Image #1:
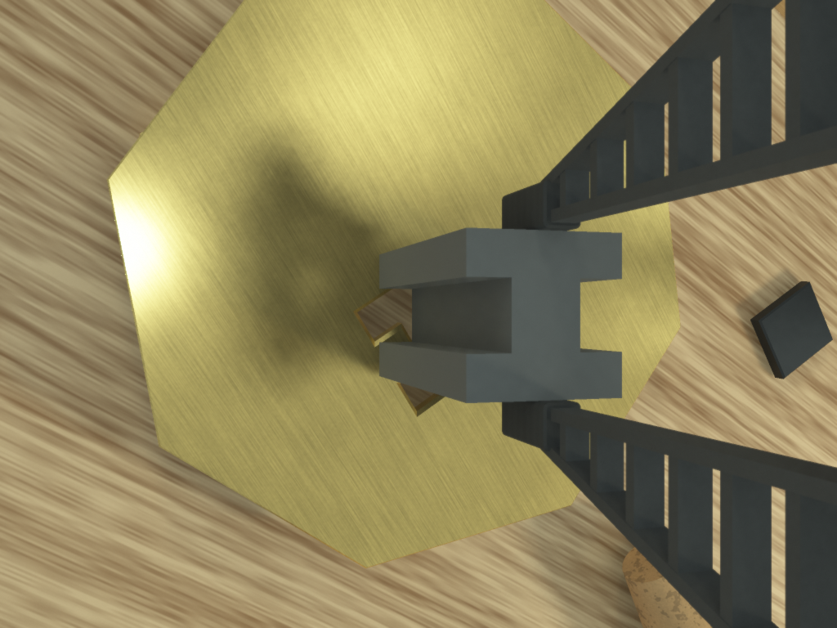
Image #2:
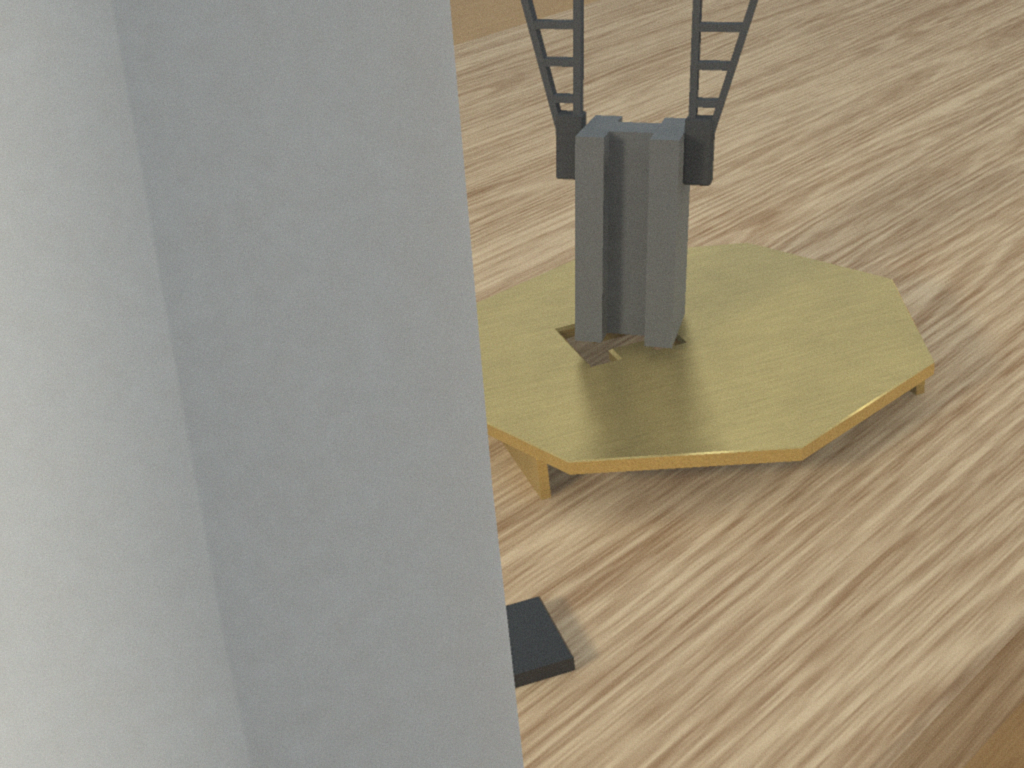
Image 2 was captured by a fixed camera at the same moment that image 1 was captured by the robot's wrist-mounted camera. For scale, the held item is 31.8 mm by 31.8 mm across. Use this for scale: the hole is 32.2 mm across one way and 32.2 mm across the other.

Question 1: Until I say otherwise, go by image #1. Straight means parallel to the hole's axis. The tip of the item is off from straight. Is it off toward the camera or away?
away
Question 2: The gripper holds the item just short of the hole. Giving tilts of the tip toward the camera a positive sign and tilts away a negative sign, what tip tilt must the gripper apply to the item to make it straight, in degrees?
+5°
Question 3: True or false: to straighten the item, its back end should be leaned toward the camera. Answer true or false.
false
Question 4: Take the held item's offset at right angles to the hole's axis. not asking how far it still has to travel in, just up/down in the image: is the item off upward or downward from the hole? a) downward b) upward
b
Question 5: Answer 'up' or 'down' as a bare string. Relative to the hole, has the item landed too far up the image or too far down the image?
up
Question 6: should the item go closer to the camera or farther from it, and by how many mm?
farther from the camera, 2 mm
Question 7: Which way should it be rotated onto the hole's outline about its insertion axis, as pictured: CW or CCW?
CCW
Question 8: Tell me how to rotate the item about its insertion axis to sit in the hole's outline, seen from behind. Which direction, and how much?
Counterclockwise, 33 degrees
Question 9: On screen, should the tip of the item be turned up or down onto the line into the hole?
up
